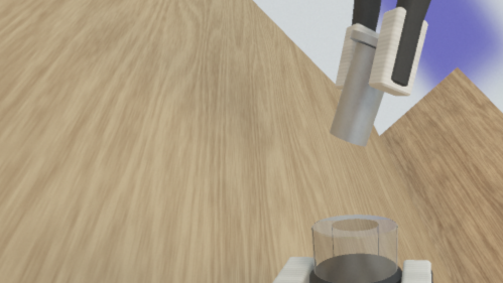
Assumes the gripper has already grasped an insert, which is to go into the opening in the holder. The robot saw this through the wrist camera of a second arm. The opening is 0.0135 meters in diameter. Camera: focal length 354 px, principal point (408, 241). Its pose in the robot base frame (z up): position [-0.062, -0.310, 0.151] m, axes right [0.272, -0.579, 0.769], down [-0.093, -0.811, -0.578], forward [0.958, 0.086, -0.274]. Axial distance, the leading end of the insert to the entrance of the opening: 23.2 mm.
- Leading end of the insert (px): (348, 138)
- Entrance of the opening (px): (355, 224)
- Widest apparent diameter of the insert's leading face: 39 px
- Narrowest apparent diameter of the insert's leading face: 6 px
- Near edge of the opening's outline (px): (355, 231)
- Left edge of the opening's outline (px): (331, 225)
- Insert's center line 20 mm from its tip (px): (369, 73)
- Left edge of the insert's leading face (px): (329, 132)
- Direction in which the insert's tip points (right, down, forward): [-0.37, 0.87, 0.34]
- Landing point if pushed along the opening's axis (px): (350, 211)
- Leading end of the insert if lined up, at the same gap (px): (352, 141)
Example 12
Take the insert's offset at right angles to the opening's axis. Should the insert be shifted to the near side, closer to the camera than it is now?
Yes
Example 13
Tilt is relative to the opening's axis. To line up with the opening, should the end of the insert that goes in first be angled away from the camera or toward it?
toward
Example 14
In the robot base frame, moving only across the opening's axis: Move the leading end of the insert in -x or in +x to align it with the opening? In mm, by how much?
-x, 14.8 mm
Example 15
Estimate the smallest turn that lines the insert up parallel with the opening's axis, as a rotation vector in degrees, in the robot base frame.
[-20, -5, -1]
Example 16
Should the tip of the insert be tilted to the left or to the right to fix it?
The tip should be tilted to the right.
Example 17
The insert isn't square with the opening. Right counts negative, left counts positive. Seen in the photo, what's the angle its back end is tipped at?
-20°
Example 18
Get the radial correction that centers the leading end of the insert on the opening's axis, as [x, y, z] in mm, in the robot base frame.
[-14.8, -8.0, 4.4]
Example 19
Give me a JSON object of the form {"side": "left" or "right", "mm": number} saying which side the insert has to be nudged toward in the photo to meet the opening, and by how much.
{"side": "right", "mm": 1.3}
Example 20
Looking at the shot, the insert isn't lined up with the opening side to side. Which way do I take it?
Right
